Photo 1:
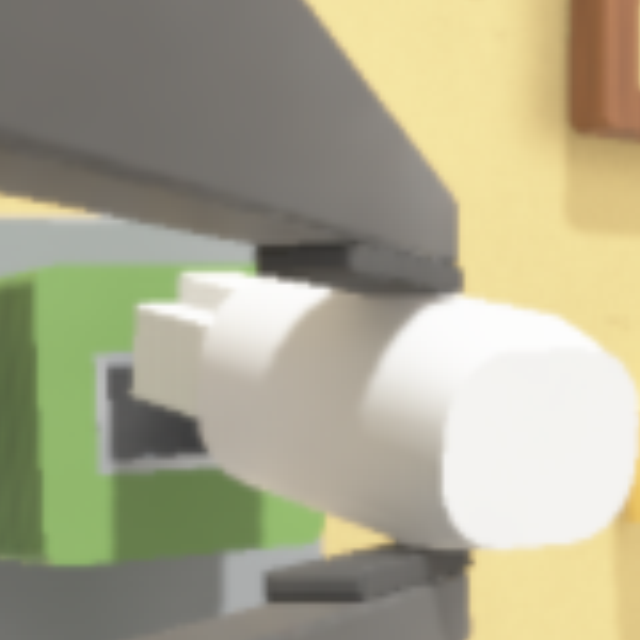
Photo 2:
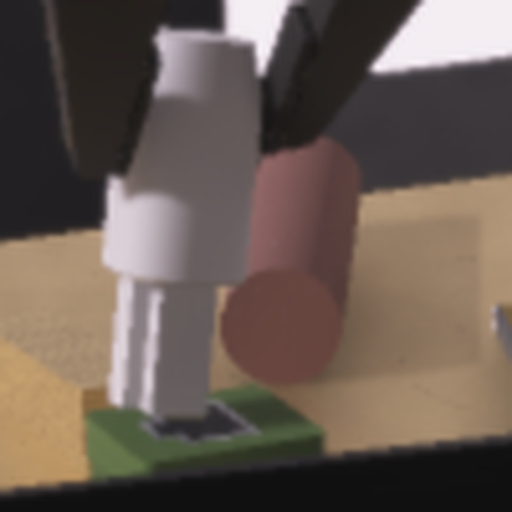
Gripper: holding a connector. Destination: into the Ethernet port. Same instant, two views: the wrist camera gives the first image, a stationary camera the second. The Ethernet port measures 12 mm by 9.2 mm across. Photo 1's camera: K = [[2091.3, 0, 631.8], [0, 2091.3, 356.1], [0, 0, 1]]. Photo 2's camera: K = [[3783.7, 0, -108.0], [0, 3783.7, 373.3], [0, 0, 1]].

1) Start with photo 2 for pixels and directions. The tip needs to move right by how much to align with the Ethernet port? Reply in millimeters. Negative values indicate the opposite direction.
4.5

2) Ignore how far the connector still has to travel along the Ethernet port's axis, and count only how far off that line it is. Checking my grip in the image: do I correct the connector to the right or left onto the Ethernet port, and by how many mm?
Right, 4.5 mm

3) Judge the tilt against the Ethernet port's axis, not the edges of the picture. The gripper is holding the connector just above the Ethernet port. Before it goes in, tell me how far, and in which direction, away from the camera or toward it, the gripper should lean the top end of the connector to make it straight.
7 degrees, toward the camera

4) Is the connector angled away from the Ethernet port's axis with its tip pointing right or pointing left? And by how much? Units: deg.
Left, 9°

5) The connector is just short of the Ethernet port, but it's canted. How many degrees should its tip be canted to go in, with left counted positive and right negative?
-9°
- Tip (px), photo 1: (204, 348)
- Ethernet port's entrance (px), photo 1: (185, 409)
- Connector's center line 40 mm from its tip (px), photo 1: (524, 441)
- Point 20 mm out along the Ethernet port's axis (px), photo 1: (306, 403)
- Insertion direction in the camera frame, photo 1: [-0.58, 0.04, 0.81]
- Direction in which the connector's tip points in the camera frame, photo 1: [-0.63, -0.14, 0.76]
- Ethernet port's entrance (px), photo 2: (202, 422)
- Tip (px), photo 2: (162, 407)
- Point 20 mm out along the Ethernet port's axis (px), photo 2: (191, 251)
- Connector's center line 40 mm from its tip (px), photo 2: (193, 52)
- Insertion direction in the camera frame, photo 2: [0.09, 0.96, 0.27]
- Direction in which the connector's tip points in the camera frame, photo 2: [-0.08, 0.98, 0.16]
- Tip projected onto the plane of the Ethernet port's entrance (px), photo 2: (163, 427)
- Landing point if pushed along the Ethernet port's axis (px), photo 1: (191, 349)

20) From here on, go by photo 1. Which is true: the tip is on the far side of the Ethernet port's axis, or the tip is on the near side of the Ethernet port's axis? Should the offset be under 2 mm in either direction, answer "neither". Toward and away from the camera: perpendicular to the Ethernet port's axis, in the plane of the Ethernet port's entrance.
neither

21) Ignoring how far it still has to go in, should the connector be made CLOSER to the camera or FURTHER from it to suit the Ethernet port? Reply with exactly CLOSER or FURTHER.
CLOSER
